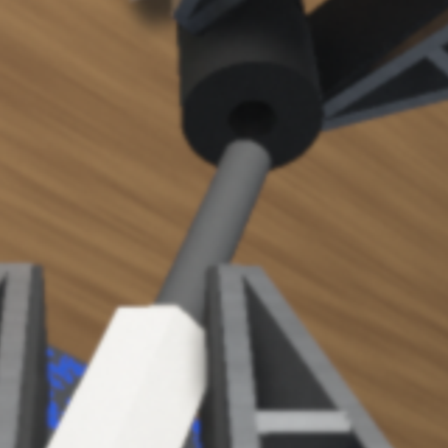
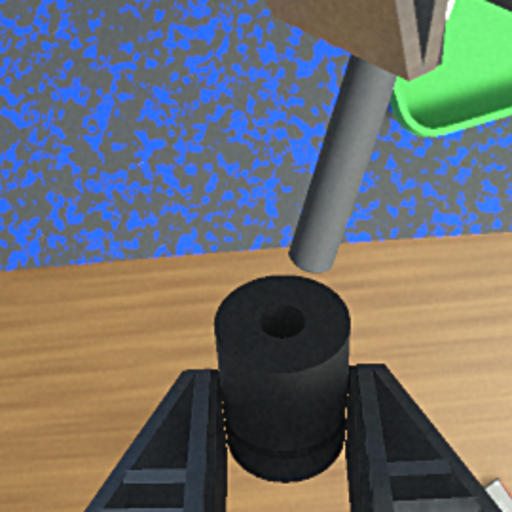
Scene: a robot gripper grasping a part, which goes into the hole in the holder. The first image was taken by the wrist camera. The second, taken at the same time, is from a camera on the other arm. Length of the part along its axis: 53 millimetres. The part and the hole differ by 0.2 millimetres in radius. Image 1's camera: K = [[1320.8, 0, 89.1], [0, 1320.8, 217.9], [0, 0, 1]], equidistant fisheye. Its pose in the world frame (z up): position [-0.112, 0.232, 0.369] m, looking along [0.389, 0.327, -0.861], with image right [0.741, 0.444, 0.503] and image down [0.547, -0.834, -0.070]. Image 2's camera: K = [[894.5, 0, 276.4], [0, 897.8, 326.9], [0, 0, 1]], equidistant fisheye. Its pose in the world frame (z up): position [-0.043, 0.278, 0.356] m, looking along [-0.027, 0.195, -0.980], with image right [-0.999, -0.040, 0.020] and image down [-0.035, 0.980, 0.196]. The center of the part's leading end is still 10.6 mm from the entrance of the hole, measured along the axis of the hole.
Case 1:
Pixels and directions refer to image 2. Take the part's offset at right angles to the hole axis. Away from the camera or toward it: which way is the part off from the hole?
toward
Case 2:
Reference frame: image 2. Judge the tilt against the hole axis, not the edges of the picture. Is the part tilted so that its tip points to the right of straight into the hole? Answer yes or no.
no
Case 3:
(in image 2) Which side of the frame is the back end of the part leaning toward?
Right
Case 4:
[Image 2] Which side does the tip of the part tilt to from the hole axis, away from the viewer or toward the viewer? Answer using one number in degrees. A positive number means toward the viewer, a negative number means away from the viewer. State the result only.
+10
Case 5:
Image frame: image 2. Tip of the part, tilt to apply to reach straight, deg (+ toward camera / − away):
-10°
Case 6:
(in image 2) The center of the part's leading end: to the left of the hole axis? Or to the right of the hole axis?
right
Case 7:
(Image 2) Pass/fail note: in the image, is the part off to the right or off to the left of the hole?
Off to the right
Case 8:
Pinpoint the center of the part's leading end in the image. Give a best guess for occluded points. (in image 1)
(248, 158)
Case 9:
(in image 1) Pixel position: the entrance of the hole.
(252, 119)
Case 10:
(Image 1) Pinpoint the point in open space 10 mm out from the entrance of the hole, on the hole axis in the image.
(258, 177)
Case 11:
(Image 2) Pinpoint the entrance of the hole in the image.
(282, 321)
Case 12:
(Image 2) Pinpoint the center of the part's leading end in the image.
(309, 262)
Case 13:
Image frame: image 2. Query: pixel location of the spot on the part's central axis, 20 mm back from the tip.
(363, 98)
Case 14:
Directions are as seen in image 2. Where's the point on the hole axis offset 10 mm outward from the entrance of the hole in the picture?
(280, 258)
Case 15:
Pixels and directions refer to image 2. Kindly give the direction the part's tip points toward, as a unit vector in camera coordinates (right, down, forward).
[-0.25, 0.78, 0.57]
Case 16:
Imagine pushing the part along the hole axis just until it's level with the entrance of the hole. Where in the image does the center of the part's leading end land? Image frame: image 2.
(309, 329)
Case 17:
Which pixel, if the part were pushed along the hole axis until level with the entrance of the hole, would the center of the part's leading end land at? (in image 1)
(242, 96)
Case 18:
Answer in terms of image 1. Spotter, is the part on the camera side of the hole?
Yes
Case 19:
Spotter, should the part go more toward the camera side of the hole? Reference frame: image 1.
No
